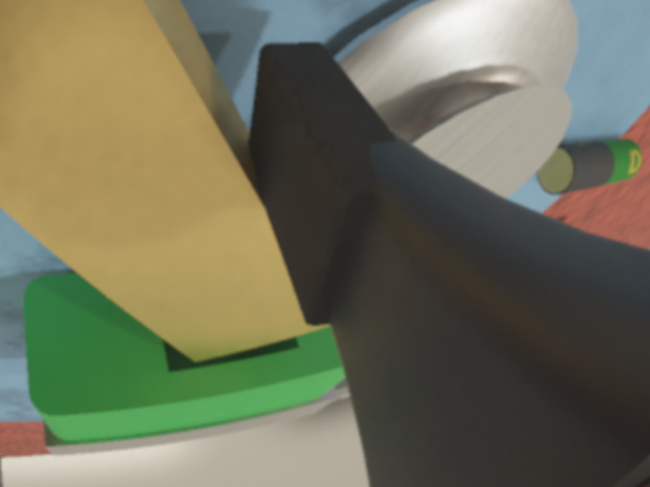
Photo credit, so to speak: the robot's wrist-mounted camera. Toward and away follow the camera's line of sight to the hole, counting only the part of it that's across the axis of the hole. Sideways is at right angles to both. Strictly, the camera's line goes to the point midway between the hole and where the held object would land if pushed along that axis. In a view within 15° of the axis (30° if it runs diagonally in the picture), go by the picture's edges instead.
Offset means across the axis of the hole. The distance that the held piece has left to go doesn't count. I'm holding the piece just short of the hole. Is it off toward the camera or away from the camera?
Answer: It's off away from the camera.

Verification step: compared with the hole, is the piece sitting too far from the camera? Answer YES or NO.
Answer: YES

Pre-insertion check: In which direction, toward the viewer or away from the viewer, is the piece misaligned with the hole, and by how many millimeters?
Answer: Away from the viewer, 3.0 mm

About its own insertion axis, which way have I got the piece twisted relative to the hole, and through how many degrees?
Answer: Clockwise, through 5 degrees.

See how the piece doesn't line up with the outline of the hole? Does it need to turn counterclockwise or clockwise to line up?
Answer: counterclockwise

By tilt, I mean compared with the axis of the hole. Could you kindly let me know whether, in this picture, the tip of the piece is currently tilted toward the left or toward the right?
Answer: The tip is tilted toward the right.

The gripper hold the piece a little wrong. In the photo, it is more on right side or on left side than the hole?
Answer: Right side

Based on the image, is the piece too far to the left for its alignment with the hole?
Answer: No
